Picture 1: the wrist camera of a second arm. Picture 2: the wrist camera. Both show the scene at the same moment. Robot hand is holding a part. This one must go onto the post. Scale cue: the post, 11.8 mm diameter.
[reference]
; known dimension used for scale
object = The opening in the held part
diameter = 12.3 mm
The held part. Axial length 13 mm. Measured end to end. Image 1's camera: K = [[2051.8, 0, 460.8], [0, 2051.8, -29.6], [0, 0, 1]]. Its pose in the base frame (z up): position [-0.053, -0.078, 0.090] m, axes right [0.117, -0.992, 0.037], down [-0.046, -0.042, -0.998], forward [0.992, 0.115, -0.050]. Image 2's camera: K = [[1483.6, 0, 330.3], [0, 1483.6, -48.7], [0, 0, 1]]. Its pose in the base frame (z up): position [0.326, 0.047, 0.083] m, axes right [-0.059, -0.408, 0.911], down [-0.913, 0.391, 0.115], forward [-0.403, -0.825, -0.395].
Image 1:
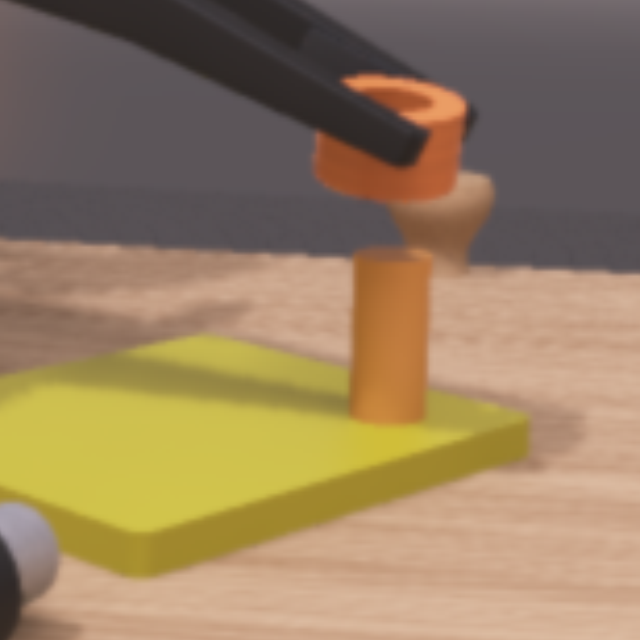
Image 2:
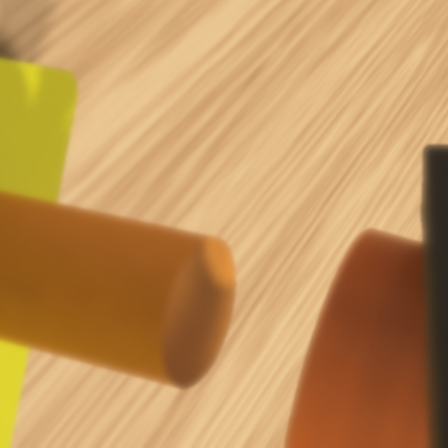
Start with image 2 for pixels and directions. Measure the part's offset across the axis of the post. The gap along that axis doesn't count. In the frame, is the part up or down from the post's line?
It's down from the line in the frame.
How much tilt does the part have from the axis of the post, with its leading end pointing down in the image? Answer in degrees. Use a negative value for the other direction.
-3.2
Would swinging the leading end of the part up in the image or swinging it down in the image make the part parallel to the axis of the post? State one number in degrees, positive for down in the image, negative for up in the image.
+3.2
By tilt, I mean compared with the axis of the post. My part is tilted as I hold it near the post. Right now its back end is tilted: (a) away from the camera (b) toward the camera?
a
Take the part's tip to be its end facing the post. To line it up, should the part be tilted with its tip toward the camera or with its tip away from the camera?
Tilt it 10.6° with its tip away from the camera.
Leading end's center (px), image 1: (384, 177)
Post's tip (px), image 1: (393, 254)
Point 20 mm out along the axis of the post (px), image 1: (397, 123)
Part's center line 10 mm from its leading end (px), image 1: (391, 115)
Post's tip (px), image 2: (200, 312)
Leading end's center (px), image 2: (330, 369)
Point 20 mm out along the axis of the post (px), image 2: (439, 369)
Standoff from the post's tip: 11.8 mm
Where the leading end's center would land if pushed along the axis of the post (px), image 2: (192, 335)
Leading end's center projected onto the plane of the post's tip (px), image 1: (382, 255)
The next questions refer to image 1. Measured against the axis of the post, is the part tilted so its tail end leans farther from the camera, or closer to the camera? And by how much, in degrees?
Closer, 10.2°
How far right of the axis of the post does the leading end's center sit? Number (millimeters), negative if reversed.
-1.7
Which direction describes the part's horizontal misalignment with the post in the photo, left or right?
Left
